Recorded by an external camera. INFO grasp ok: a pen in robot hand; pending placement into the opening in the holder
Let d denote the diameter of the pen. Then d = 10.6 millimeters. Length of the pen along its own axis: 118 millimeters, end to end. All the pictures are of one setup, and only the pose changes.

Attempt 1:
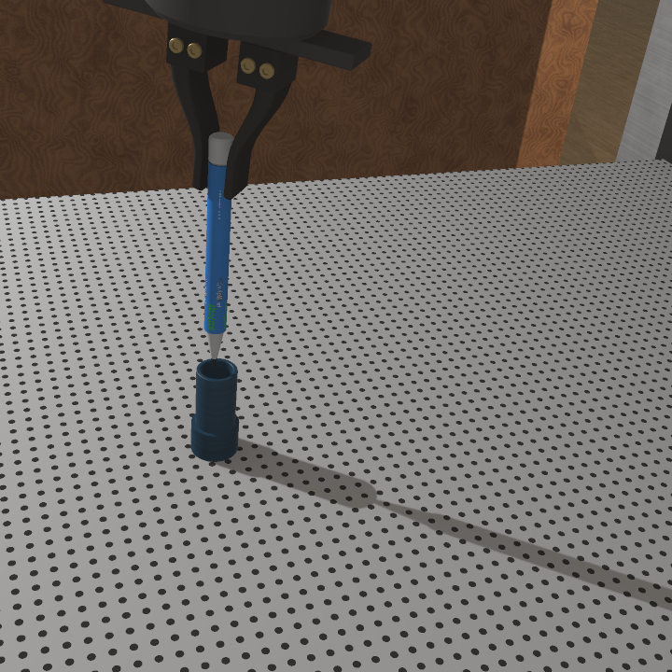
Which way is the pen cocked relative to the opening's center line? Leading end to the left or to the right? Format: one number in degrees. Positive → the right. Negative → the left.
0
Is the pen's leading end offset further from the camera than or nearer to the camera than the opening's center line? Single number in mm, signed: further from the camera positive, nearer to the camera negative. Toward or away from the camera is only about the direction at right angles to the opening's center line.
0
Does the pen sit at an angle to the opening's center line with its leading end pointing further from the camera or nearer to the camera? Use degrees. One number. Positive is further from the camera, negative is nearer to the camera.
0
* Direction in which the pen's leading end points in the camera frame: [-0.09, 0.84, 0.54]

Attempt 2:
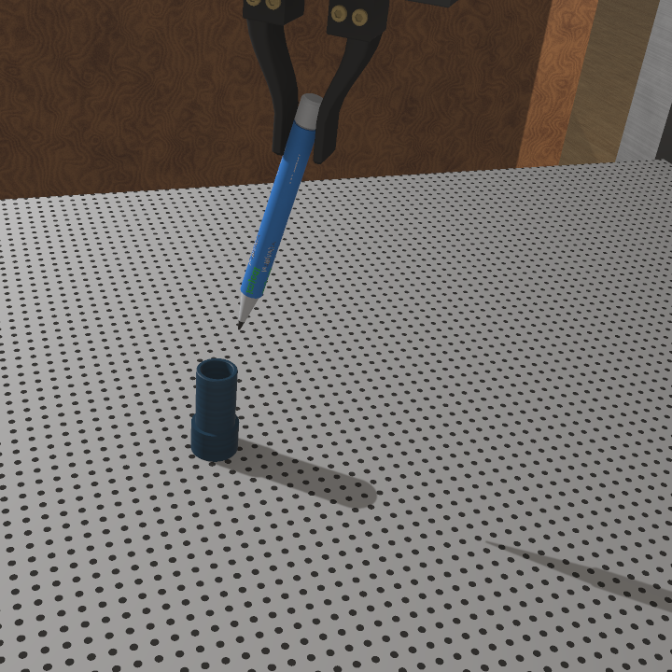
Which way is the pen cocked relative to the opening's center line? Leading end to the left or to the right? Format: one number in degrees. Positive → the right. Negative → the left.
-12
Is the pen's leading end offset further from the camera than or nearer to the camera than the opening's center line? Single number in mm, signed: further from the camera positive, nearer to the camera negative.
-8
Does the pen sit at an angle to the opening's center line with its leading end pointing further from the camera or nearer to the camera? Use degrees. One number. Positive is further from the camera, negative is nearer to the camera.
4
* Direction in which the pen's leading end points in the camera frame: [-0.31, 0.77, 0.56]

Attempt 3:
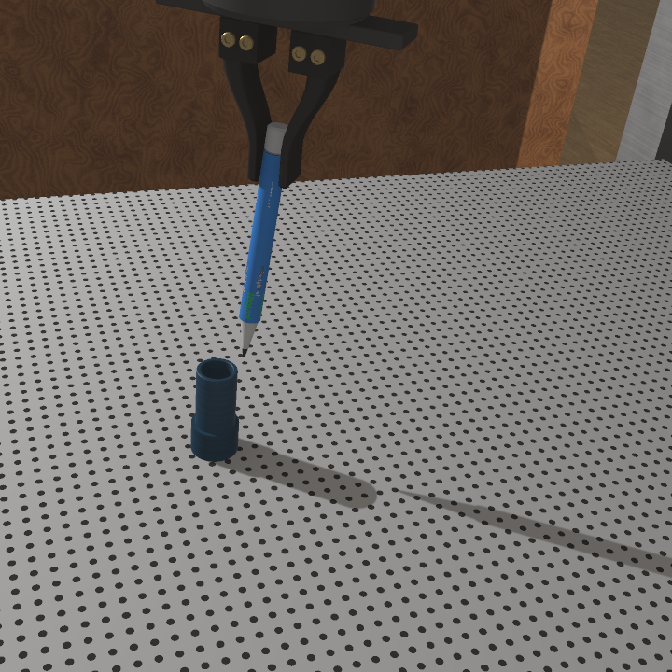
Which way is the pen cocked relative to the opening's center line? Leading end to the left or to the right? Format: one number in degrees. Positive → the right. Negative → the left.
-5
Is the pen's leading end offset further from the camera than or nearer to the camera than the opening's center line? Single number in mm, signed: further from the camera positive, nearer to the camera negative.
6
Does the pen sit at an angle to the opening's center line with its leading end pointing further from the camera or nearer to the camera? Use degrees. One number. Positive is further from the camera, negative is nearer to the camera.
-3
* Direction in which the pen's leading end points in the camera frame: [-0.18, 0.86, 0.48]

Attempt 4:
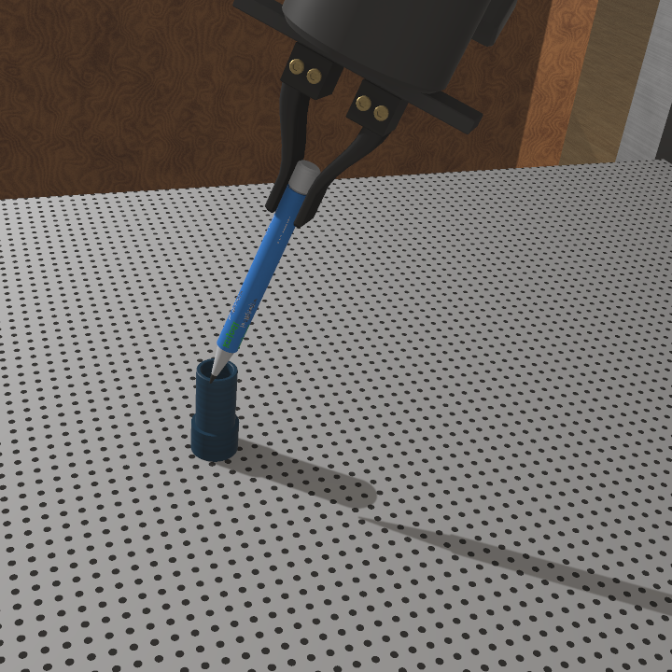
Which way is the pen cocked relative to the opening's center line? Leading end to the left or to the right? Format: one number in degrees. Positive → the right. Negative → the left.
-19
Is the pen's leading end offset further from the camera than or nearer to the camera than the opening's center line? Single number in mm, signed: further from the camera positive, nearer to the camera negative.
-14
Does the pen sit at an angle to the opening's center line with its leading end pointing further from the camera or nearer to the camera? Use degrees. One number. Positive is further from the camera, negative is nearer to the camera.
-1
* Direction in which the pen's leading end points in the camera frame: [-0.41, 0.79, 0.45]

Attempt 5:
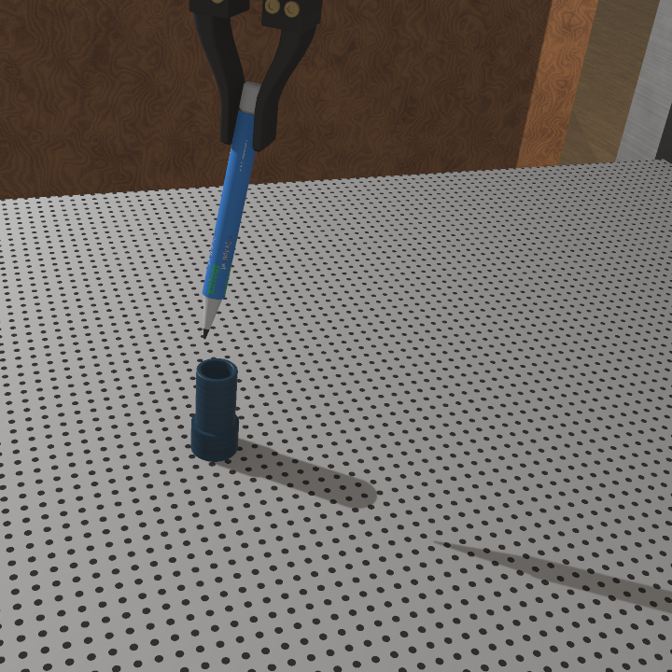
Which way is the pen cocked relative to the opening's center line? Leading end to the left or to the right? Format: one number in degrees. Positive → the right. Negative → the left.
-9
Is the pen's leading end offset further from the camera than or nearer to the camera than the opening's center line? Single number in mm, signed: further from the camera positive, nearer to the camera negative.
-11
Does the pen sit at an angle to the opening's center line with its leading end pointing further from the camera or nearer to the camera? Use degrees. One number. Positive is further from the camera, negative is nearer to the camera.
-9
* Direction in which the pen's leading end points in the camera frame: [-0.23, 0.90, 0.37]

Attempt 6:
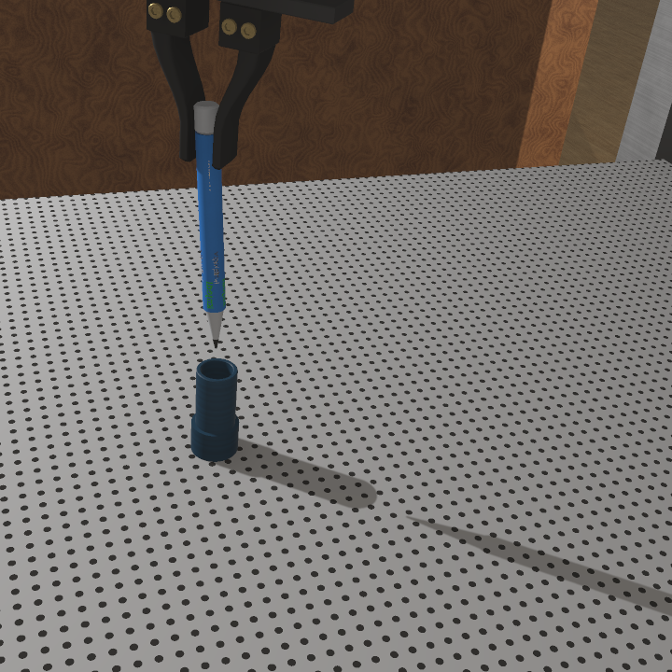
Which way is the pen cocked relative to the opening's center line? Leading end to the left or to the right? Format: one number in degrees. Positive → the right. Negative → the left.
4
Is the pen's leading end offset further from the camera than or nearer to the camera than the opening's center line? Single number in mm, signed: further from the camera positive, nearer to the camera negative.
-4
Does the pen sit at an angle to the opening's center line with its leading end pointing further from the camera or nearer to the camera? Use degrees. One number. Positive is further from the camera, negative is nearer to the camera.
-2
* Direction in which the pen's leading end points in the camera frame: [-0.03, 0.86, 0.51]

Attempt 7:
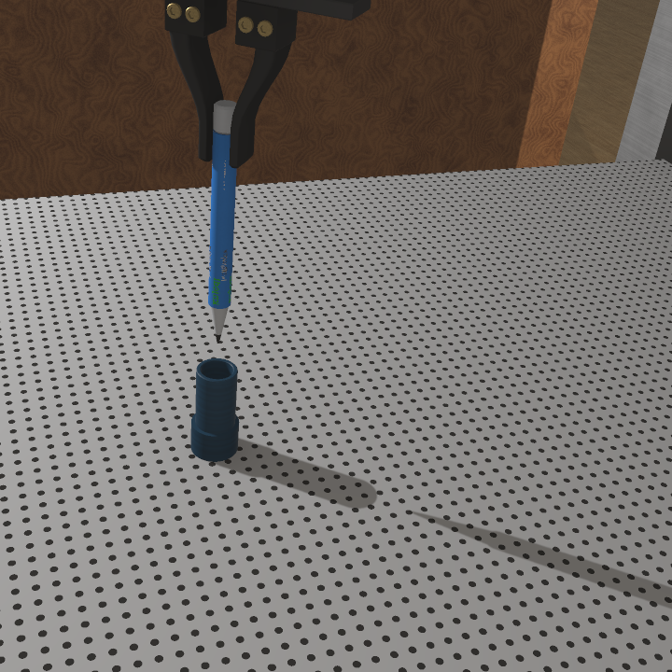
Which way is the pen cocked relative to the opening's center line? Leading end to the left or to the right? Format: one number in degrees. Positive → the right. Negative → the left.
0
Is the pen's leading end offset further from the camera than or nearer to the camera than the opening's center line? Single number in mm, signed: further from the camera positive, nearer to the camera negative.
0
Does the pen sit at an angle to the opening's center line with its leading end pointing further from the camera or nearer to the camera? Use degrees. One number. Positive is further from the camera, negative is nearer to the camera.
0
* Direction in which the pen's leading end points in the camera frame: [-0.09, 0.84, 0.54]

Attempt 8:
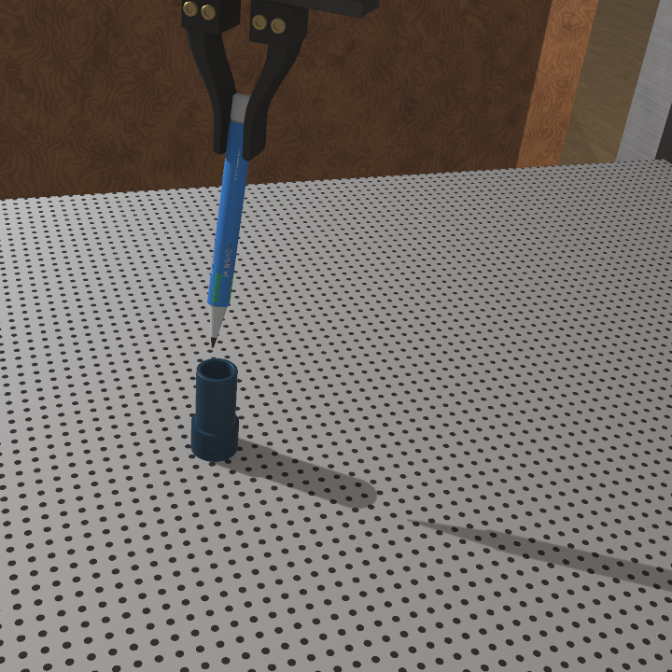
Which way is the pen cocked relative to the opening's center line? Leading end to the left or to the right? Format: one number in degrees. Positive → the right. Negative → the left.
-5
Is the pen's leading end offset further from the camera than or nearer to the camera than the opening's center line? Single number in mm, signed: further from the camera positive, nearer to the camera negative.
-5
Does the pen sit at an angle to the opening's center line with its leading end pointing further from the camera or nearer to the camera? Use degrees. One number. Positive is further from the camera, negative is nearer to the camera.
-13
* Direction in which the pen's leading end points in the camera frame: [-0.16, 0.93, 0.33]
